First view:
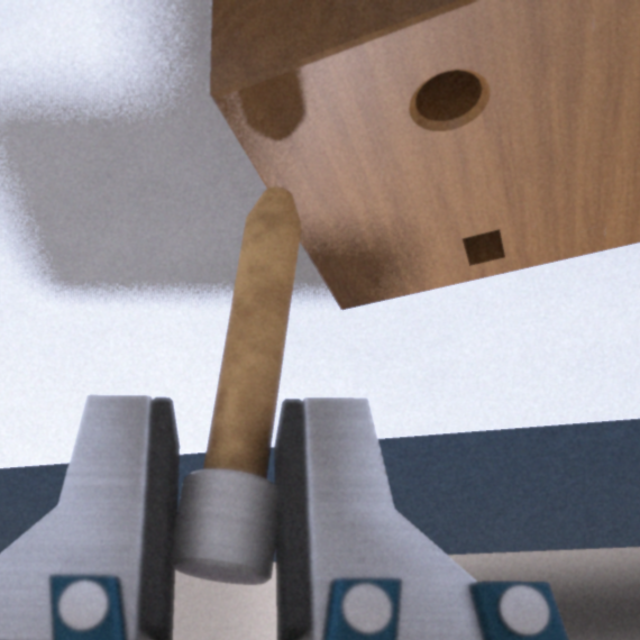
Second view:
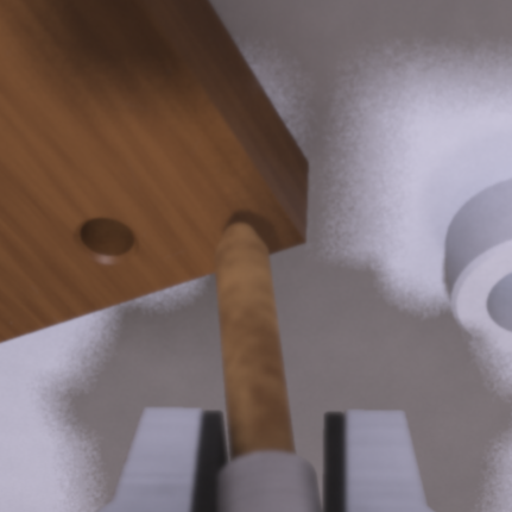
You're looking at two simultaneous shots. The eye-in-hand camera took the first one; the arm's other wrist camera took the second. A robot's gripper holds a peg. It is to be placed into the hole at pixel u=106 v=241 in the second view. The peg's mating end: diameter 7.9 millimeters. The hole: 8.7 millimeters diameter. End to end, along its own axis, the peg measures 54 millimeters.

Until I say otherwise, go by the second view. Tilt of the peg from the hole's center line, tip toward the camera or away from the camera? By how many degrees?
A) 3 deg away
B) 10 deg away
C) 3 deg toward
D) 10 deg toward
A
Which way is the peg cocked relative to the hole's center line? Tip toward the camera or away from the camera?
away
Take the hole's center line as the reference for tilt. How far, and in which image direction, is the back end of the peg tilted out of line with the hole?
7° to the right
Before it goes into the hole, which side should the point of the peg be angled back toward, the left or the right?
It should be angled back toward the right.
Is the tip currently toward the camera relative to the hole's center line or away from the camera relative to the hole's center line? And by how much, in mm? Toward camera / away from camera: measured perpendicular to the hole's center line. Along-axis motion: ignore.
14.4 mm toward
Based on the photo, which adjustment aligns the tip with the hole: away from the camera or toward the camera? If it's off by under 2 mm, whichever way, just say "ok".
away
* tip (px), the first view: (277, 197)
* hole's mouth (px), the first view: (449, 101)
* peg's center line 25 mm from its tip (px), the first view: (253, 352)
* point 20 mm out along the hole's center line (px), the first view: (466, 223)
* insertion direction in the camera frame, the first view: [0.01, -0.92, 0.38]
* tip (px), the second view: (239, 233)
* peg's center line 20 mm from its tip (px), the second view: (249, 334)
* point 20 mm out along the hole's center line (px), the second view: (85, 337)
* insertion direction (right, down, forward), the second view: [0.01, -0.75, 0.66]
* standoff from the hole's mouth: 8.0 mm
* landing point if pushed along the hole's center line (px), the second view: (242, 197)
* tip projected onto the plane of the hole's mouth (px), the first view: (276, 153)
